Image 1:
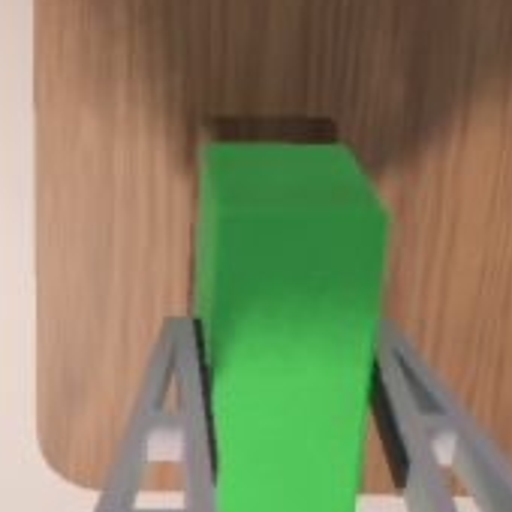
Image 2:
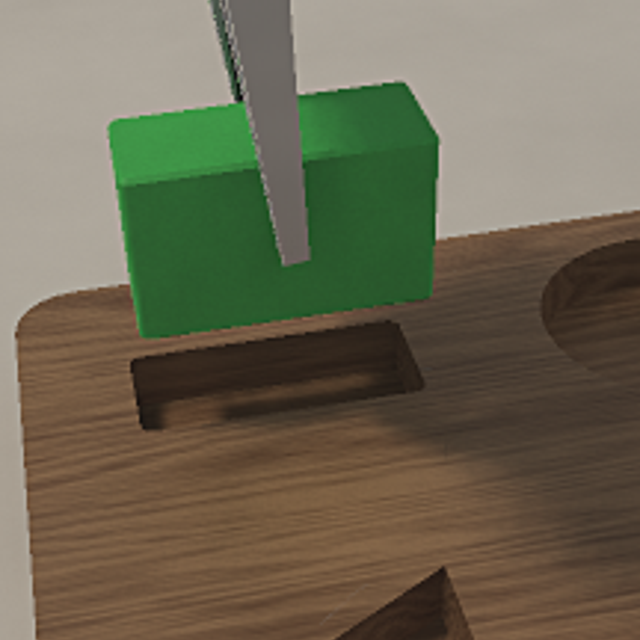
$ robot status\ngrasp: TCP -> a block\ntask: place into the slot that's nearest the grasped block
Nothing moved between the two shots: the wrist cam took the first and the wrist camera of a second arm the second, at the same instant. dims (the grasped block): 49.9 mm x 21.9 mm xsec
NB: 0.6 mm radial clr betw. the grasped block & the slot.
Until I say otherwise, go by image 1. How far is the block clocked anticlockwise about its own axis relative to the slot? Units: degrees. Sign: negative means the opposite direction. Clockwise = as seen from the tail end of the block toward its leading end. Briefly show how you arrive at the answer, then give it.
Across its leading end, its midline runs from (199, 294) to (329, 296)
Matched to the slot, that would run from (199, 294) to (329, 296)
So it's rolled about 0°
Final answer: 0
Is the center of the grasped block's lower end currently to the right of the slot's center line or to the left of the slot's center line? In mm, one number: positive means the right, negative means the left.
-0.4
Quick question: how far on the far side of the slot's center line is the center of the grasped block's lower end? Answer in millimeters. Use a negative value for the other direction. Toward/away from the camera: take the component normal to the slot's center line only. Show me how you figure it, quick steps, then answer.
Image 1: leading end at (264, 295), slot at (257, 262)
Image 2: leading end at (277, 288), slot at (274, 373)
Let g be the gap along the axis, d the offset away from image 1's camera, and s the offset to the right in image 1
s ≈ -0.4 mm
In image 1 it looks 5.3 mm out along the axis: 0.4 g + 0.91 d = 5.3
In image 2 it looks 14.6 mm out along the axis: 0.82 g - 0.26 d - 0.52 s = 14.6
Solving: g = 17.0 mm, d = -1.7 mm
Final answer: -1.7
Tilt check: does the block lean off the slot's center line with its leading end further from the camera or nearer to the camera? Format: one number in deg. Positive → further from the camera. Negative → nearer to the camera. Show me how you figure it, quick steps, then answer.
Leading end at (264, 295)
20 mm back along its center line: (280, 354)
If it were straight, that would be at (281, 354)
The difference has a component of 0.1 px nearer to the camera
At about 6.3 px/mm, that's 0.1 / 6.3 = 0.0 mm
Its tail end leans asin(0.0 / 20) = 0° that way
Final answer: 0
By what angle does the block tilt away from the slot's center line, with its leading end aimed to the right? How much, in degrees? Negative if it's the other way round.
0
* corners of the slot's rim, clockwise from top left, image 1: (195, 115), (339, 117), (313, 396), (182, 394)
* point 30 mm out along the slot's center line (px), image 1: (280, 341)
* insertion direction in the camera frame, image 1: [0.01, -0.39, 0.92]
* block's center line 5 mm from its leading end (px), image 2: (276, 262)
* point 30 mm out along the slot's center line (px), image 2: (265, 223)
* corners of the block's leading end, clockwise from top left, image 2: (133, 277), (399, 239), (428, 299), (145, 340)
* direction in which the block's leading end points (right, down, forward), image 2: [0.06, 0.70, 0.71]
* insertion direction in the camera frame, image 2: [0.07, 0.70, 0.71]
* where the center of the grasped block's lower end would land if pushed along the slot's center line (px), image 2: (281, 369)
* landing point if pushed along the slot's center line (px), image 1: (252, 254)
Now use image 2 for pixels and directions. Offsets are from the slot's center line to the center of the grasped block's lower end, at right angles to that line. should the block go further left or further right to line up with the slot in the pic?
further left
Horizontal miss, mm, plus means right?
1.4 mm
